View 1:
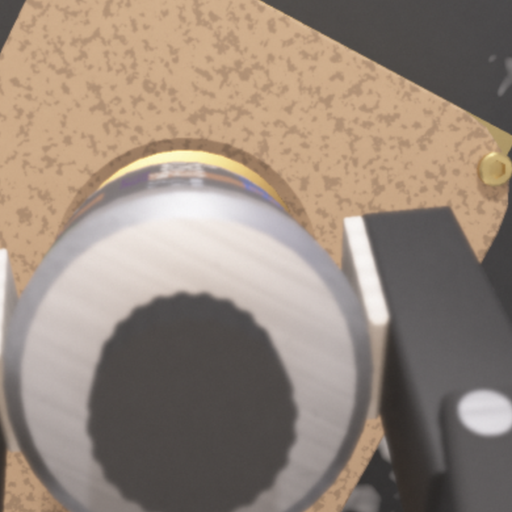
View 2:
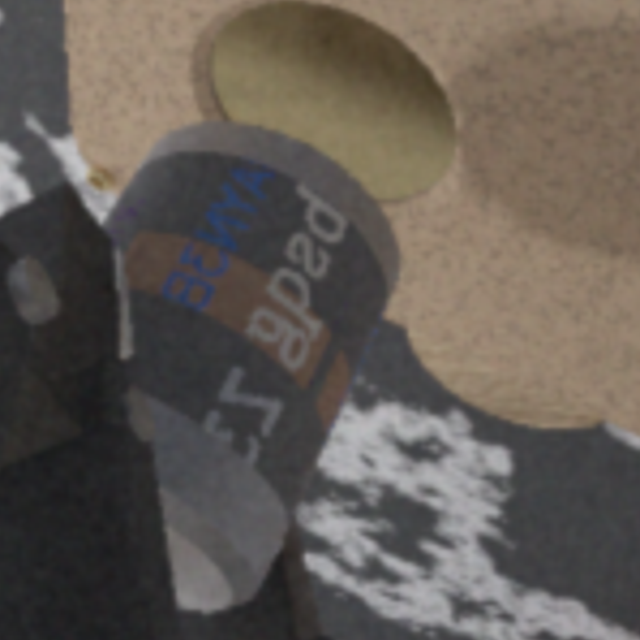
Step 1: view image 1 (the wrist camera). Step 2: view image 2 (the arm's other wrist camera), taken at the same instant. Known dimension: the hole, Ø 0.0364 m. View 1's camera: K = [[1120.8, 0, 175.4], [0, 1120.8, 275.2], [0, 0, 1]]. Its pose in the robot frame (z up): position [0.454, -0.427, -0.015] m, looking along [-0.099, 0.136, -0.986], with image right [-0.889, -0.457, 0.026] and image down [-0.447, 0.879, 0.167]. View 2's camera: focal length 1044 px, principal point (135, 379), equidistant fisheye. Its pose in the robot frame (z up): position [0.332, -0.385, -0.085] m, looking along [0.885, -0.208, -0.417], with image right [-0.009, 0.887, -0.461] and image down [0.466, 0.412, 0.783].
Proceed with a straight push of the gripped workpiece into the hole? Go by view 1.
Not yet. Shift the gripped workpiece 1.4 mm right. Then push it straight in.

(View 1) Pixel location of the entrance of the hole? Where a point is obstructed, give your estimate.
(186, 273)

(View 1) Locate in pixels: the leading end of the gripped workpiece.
(180, 290)

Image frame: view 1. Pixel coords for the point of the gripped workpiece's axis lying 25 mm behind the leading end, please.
(184, 331)

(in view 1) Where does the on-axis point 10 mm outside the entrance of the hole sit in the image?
(188, 284)

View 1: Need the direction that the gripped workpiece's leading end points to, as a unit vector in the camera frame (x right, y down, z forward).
[-0.01, -0.17, 0.99]

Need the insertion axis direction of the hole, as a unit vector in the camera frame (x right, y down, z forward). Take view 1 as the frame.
[-0.03, -0.17, 0.99]

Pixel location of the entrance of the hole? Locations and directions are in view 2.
(324, 117)

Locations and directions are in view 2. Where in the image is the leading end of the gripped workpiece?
(274, 215)

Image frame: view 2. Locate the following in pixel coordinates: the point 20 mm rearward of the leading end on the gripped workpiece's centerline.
(207, 338)

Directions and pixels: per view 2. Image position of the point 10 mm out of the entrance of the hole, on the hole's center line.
(297, 167)

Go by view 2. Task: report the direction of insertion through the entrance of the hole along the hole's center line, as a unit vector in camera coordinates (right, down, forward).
[0.46, -0.78, 0.42]

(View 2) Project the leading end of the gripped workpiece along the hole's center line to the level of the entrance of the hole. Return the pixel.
(324, 124)

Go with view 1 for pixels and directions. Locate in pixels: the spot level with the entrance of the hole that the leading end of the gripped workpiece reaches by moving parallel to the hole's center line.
(176, 269)
